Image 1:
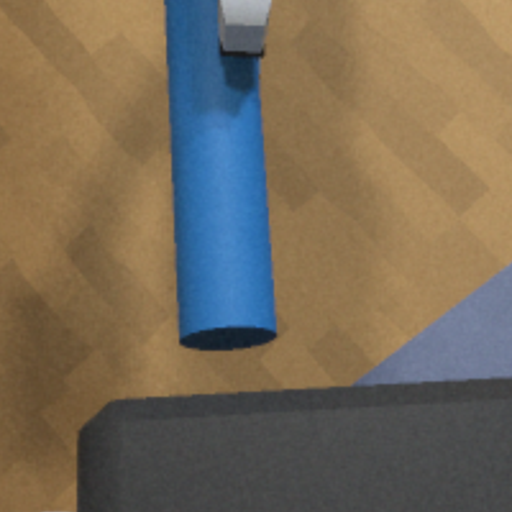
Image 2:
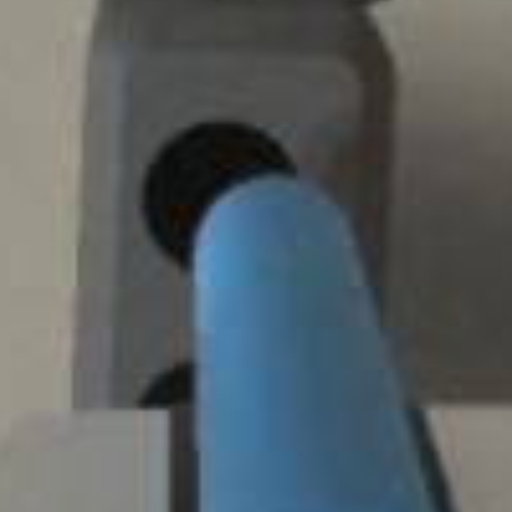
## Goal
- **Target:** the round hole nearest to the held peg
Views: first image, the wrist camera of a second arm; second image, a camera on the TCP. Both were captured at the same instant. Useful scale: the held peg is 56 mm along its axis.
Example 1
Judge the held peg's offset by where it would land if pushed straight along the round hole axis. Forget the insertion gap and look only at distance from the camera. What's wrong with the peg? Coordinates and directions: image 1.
Too far from the camera.
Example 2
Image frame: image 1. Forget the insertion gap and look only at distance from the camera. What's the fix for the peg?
Move it toward the camera.
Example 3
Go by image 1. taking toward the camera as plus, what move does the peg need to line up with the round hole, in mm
+3 mm
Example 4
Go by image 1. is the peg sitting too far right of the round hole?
yes
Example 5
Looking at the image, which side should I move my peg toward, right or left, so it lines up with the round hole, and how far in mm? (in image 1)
Left, 2 mm
